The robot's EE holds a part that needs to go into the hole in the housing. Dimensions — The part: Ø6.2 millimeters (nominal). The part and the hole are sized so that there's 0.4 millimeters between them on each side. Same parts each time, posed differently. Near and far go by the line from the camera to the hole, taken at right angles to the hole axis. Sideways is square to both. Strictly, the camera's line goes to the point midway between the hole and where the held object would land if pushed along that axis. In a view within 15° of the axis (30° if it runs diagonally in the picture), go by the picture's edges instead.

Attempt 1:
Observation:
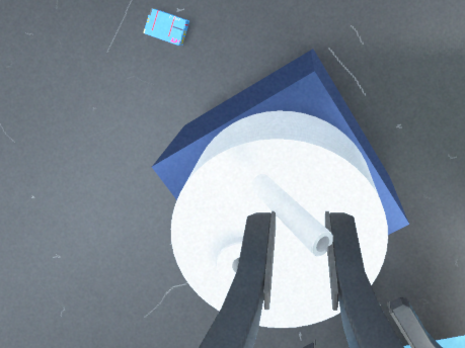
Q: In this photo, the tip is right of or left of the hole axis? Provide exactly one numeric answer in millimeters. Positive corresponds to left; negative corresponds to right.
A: -0.6
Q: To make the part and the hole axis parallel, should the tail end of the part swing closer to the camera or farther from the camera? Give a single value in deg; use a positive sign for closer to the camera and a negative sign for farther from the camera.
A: -7
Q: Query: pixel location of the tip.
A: [260, 183]

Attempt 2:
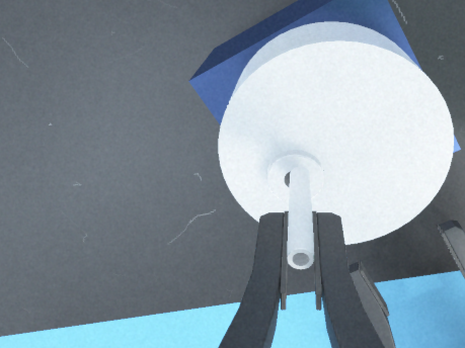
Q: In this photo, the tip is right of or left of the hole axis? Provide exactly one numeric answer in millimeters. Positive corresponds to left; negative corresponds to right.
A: -1.4
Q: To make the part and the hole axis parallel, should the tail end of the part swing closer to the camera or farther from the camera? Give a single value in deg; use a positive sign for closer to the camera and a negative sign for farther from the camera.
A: 0
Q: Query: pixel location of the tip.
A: [300, 175]

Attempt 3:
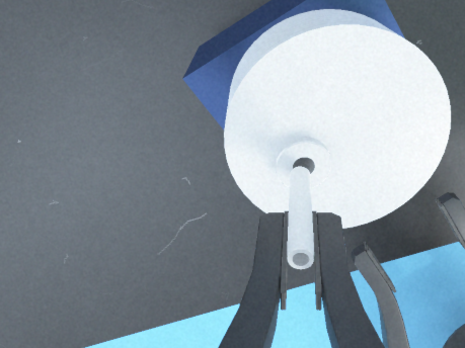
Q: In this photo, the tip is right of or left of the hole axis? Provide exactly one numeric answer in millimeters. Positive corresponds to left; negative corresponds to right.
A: 1.7
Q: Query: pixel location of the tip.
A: [300, 175]

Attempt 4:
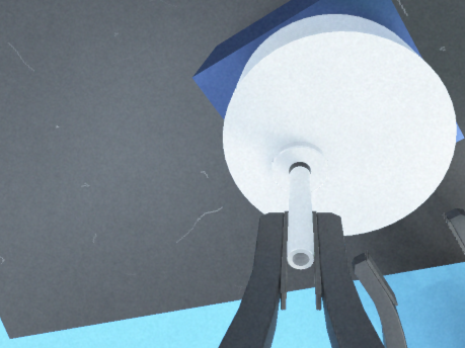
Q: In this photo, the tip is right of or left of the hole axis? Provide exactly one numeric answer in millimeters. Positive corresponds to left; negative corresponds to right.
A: 0.0
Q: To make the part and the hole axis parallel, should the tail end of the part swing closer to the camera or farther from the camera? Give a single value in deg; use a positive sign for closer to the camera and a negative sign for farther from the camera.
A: 0
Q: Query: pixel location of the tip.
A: [300, 175]

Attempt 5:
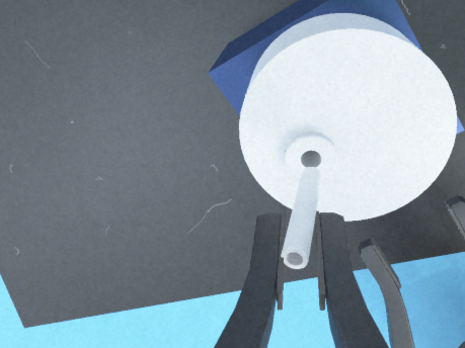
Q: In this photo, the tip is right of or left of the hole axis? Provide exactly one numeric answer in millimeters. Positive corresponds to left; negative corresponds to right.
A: 0.1
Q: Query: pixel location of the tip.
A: [311, 175]

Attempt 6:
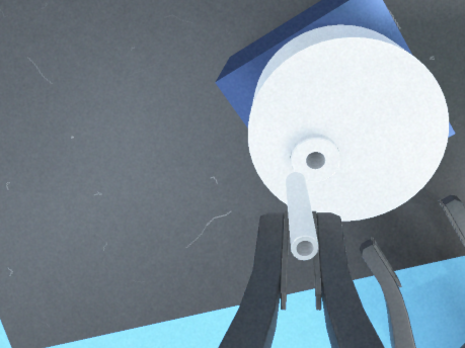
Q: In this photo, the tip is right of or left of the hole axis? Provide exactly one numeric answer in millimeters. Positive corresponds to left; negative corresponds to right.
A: 7.2
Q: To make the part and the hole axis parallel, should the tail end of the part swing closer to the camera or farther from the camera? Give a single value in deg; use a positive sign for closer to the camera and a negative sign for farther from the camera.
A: -6
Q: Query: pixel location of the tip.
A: [295, 181]

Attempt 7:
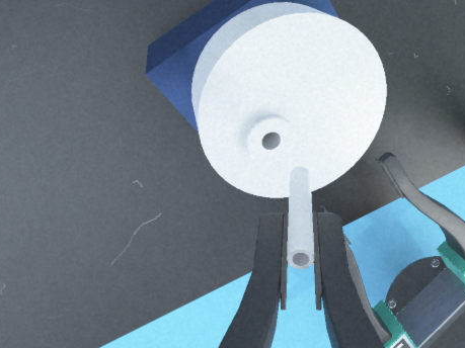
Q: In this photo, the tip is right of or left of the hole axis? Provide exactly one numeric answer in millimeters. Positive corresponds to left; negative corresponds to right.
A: -2.2
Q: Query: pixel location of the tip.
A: [300, 175]

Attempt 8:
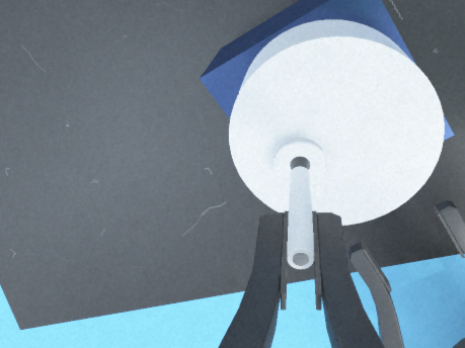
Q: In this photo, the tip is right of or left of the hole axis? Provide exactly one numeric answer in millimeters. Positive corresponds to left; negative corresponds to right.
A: 0.1
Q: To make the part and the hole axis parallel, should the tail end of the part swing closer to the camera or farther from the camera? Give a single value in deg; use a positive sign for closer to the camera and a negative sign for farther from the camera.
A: 0
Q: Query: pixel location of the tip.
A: [300, 175]
